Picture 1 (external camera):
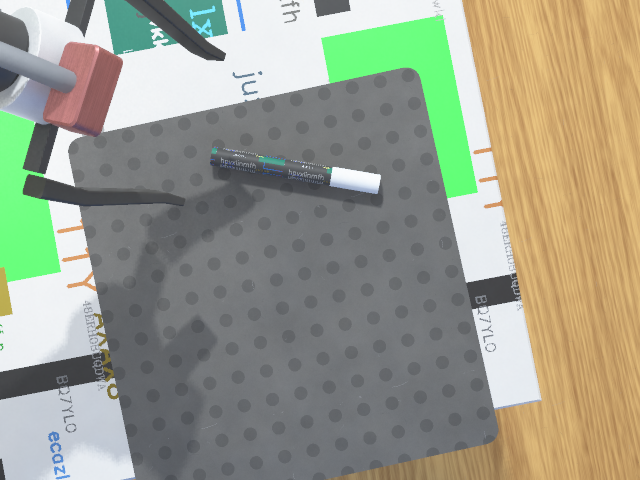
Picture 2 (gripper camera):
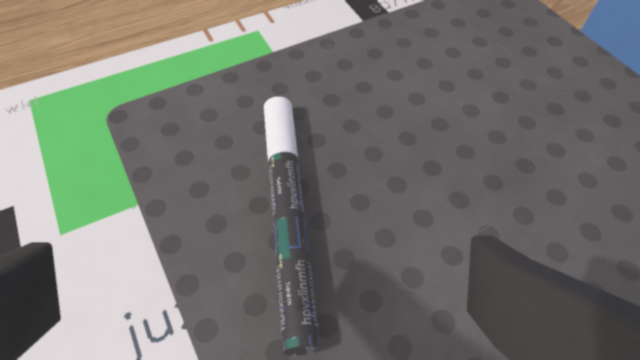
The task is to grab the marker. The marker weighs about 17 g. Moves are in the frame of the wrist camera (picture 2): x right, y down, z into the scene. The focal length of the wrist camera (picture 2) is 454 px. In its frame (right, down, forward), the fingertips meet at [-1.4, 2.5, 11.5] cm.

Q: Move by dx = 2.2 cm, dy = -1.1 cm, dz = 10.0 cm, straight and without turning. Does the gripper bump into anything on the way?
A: No.

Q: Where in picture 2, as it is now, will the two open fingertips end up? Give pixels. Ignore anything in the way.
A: [227, 211] and [446, 208]

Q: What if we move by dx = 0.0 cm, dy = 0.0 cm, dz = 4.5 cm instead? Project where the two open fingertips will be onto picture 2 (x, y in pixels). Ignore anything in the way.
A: [131, 253] and [427, 248]

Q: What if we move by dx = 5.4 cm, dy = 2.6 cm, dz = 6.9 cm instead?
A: [290, 308] and [544, 303]

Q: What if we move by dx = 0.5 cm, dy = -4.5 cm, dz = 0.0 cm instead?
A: [77, 101] and [488, 99]

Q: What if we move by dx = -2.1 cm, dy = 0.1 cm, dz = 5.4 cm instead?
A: [85, 251] and [366, 246]

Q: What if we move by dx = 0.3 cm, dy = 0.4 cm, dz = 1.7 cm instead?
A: [100, 283] and [458, 277]

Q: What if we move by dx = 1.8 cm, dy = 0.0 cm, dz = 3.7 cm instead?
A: [176, 258] and [487, 253]
